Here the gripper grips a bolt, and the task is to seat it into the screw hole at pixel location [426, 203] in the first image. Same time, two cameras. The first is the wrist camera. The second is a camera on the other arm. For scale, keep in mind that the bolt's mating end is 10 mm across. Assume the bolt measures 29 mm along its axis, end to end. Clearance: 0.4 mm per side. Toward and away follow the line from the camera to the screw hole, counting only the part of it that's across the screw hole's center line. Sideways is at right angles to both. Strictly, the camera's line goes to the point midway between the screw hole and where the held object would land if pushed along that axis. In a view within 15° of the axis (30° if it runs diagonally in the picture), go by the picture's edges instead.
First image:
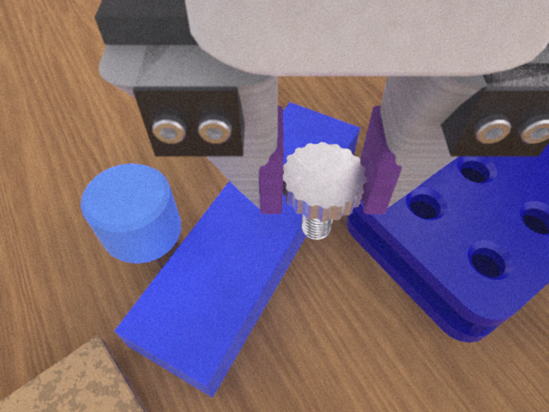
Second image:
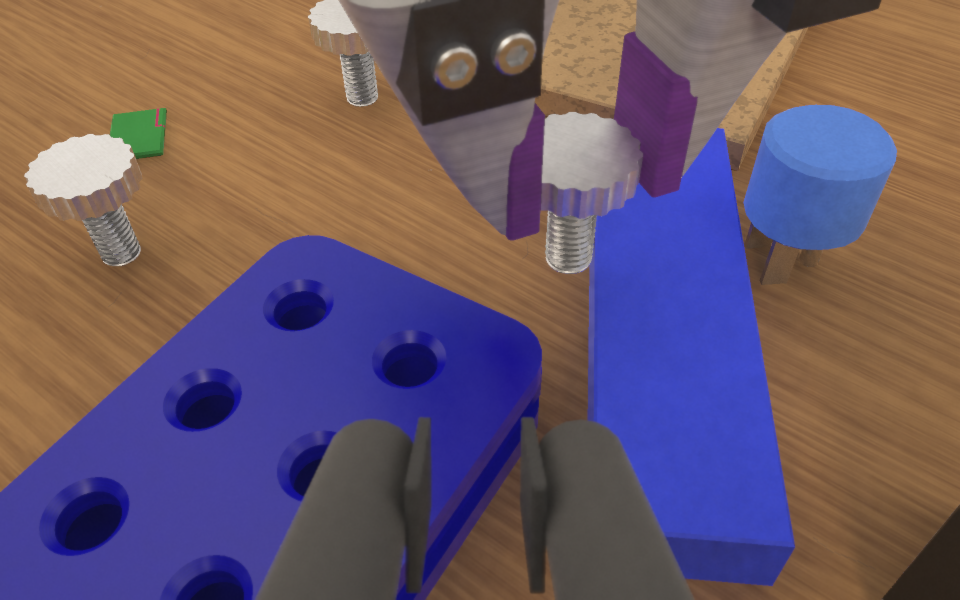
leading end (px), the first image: (315, 227)
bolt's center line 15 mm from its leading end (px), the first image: (319, 201)
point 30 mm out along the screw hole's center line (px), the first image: (455, 144)
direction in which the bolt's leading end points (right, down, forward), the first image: [0.00, 0.58, 0.82]
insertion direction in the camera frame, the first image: [0.00, 0.58, 0.82]
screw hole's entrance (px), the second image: (409, 358)
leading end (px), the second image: (568, 258)
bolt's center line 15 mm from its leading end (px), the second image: (573, 205)
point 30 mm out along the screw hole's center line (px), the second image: (394, 246)
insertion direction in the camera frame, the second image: [0.01, 0.67, 0.74]
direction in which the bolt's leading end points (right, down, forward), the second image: [0.01, 0.67, 0.74]
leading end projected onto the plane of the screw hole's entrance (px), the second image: (567, 262)
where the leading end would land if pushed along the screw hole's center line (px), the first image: (315, 229)
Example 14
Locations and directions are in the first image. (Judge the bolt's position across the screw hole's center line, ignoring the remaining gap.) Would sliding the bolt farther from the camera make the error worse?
No
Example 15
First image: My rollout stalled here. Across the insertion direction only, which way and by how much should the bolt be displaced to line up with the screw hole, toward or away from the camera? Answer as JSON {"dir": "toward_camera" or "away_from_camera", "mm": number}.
{"dir": "away_from_camera", "mm": 25}
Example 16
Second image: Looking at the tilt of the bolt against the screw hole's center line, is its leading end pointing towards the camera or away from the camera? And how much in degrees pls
0 degrees
